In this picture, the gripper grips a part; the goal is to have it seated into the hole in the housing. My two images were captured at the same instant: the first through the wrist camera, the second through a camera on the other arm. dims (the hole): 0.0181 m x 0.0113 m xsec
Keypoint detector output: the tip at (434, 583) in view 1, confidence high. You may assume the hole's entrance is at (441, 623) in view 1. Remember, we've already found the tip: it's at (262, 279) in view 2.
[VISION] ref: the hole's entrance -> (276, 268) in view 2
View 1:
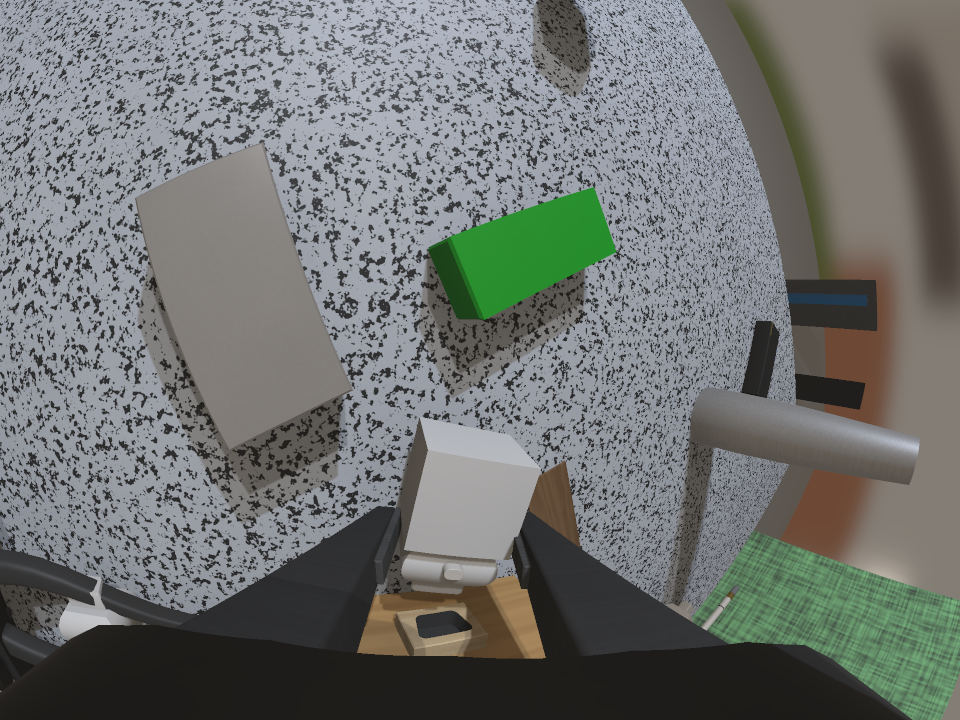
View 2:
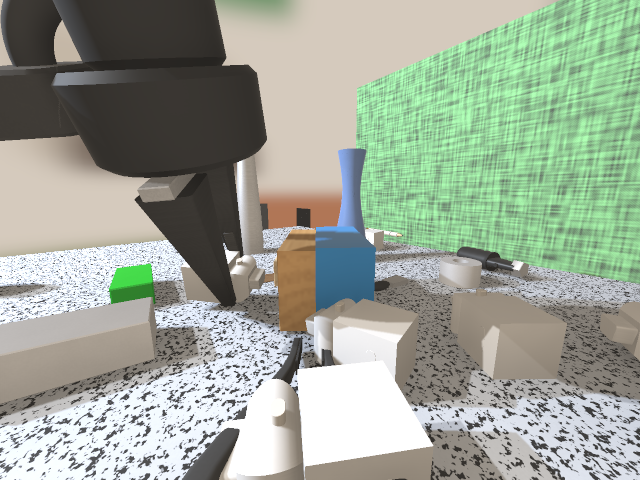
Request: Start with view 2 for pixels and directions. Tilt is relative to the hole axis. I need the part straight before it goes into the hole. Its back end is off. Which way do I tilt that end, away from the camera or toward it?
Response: Toward the camera.
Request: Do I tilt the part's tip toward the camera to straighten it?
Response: No.
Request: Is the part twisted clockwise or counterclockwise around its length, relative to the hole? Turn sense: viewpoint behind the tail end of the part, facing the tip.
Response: Clockwise
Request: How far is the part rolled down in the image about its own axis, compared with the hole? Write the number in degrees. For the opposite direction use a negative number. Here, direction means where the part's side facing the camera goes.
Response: 13.8
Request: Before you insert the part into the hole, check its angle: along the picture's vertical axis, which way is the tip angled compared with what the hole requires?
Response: Down
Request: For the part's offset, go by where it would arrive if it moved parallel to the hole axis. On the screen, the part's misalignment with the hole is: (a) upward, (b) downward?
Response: (b) downward
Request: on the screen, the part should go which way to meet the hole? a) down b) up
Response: b
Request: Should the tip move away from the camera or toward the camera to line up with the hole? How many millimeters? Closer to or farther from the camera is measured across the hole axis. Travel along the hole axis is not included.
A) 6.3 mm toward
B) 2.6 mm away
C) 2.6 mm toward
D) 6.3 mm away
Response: C
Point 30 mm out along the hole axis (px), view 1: (451, 550)
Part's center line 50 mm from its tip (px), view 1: (473, 447)
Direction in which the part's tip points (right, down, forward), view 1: [-0.26, 0.96, 0.06]
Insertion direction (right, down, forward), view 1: [-0.15, 0.99, 0.02]
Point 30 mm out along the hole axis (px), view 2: (236, 269)
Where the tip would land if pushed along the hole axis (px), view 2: (277, 279)
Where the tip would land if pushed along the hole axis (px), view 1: (431, 608)
